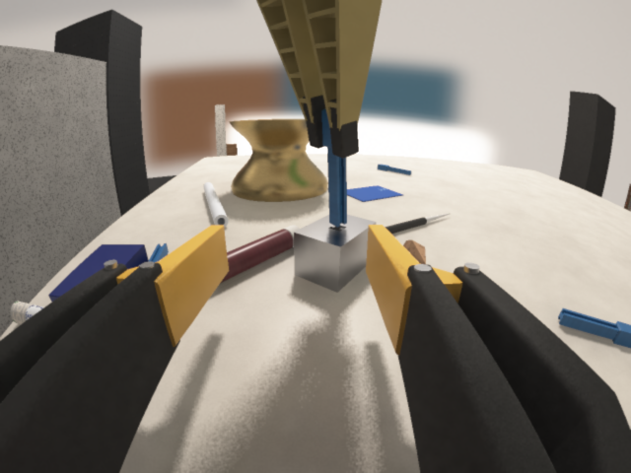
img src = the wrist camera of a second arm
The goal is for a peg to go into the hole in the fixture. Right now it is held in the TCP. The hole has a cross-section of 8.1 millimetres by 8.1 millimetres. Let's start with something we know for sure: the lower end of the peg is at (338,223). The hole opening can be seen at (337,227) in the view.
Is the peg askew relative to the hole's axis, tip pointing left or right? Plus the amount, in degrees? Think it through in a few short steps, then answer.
Tip at (338,223)
30 mm back along its center line: (337,175)
If it were straight, that would be at (340,174)
The difference has a component of 3.1 px left
At about 1.79 px/mm, that's 3.1 / 1.79 = 1.7 mm
Its back end leans asin(1.7 / 30) = 3° that way, so its tip points right
Answer: 3° right
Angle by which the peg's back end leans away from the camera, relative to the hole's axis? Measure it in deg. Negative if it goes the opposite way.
-5
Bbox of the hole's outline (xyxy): [329, 224, 346, 231]
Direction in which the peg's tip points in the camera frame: [0.04, 0.87, 0.49]
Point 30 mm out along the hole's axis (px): (340,178)
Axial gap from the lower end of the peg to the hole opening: 2.6 mm
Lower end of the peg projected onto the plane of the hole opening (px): (337,227)
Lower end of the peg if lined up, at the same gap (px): (337,223)
